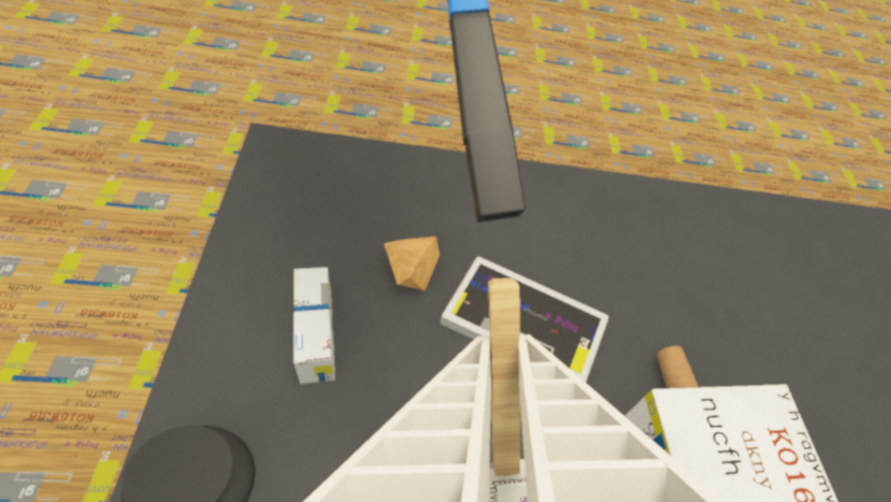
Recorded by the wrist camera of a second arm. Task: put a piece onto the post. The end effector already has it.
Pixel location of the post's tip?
[503, 280]

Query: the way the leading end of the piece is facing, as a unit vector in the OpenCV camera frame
[0.16, 0.99, 0.00]

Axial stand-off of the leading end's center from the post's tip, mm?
18 mm

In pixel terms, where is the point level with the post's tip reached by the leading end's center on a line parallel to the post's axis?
[502, 283]

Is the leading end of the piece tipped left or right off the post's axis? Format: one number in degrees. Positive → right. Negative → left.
8

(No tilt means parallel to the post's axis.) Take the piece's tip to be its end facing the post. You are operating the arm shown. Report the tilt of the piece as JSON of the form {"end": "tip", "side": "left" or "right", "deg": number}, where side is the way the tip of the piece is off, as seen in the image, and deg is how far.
{"end": "tip", "side": "right", "deg": 8}

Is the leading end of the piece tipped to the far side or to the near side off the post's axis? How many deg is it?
20 deg to the near side

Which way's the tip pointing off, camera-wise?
Toward the camera.

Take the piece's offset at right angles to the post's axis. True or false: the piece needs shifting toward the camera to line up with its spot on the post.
False

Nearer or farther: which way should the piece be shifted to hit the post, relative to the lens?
Farther

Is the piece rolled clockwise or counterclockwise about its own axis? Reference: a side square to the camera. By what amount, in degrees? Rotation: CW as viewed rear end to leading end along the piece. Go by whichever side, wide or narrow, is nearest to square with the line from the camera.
9 deg counterclockwise
